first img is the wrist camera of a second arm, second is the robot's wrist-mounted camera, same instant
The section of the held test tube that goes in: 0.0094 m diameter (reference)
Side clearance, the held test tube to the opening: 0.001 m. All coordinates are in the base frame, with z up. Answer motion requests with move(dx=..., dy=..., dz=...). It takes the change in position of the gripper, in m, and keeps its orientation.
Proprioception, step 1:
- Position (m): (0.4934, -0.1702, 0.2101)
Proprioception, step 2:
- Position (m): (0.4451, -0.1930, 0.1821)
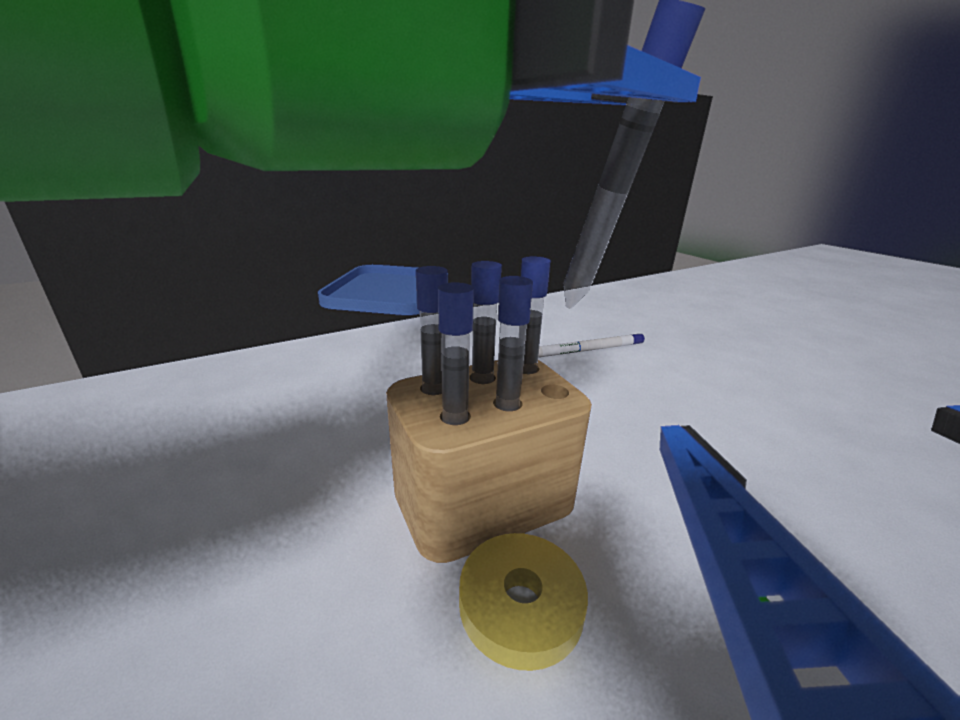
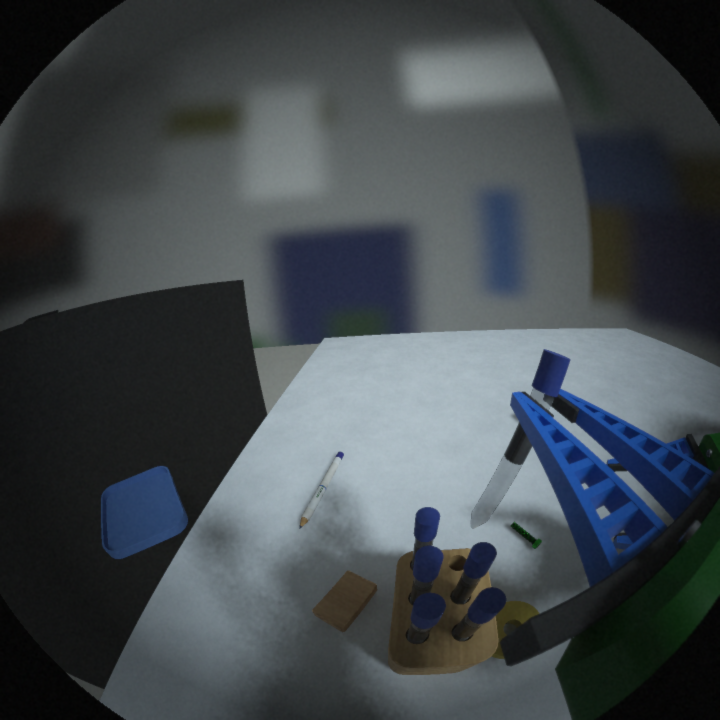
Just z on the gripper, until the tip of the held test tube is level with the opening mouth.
move(dx=0.0000, dy=0.0000, dz=-0.0367)
